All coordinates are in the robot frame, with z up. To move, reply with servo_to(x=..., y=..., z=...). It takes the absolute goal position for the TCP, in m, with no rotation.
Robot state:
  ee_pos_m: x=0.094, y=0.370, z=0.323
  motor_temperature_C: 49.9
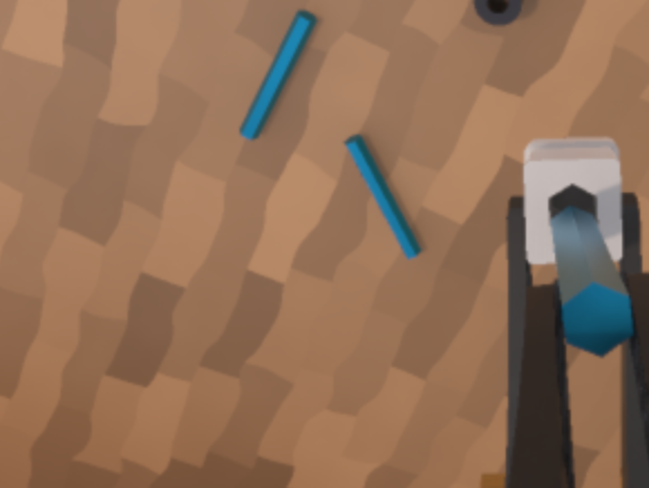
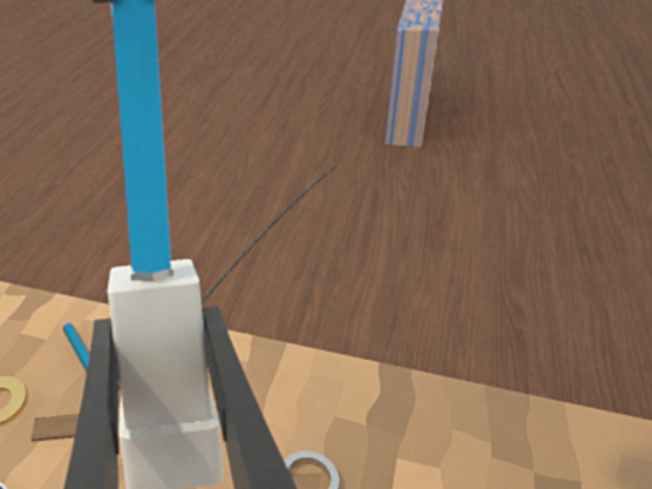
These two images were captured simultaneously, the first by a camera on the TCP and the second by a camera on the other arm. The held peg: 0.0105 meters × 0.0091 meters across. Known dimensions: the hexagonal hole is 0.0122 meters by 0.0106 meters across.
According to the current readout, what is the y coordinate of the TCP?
0.370
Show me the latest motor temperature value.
49.9 C
